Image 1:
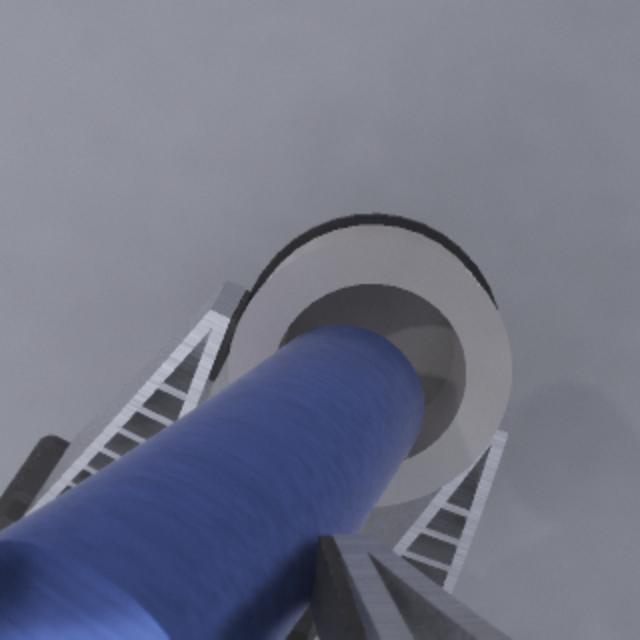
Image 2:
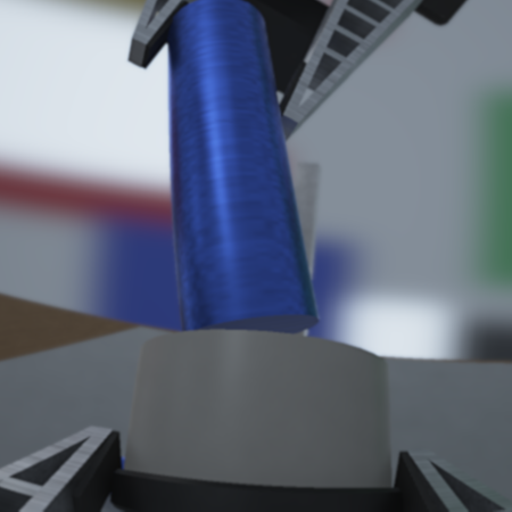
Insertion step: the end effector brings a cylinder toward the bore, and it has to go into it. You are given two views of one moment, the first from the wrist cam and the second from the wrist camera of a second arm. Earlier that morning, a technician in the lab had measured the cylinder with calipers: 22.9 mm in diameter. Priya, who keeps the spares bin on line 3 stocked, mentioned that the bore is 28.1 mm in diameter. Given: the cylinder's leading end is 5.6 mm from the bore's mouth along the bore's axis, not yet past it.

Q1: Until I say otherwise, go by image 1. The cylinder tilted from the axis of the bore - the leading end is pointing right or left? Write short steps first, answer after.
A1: Leading end at [343, 402]
50 mm back along its center line: [171, 574]
If it were straight, that would be at [321, 572]
The difference has a component of 151.7 px left
At about 11.75 px/mm, that's 151.7 / 11.75 = 12.9 mm
Its tail end leans asin(12.9 / 50) = 15° that way, so its leading end points right
Answer: right
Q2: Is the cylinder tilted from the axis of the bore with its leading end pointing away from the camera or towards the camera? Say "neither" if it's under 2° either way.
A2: towards
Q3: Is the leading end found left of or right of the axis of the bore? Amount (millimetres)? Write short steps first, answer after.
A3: Leading end at [343, 402], bore at [369, 378]
Gap along the axis ≈ 5.6 mm
Pushed straight in, it lands at [344, 391]
Its miss has a component of 23.8 px left
Scale that way ≈ 6.92 px/mm
Offset = 23.8 / 6.92 = 3.4 mm
Answer: left, 3.4 mm
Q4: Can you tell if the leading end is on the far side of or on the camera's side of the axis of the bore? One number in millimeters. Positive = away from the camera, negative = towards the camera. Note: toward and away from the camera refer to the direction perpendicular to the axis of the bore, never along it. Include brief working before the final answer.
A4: Image 1: leading end at [343, 402], bore at [369, 378]
Image 2: leading end at [251, 332], bore at [263, 370]
Let g be the gap along the axis, d the offset away from image 1's camera, and s the offset to the right in image 1
s ≈ -3.4 mm
In image 1 it looks 3.5 mm out along the axis: 0.27 g + 0.96 d + 0.05 s = 3.5
In image 2 it looks 6.3 mm out along the axis: 0.97 g + 0.23 d - 0.09 s = 6.3
Solving: g = 5.6 mm, d = 2.2 mm
Answer: 2.2
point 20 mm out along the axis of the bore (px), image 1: [368, 421]
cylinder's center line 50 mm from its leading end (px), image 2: [221, 90]
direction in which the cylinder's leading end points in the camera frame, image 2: [0.19, 0.88, -0.44]
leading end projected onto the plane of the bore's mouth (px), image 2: [248, 364]
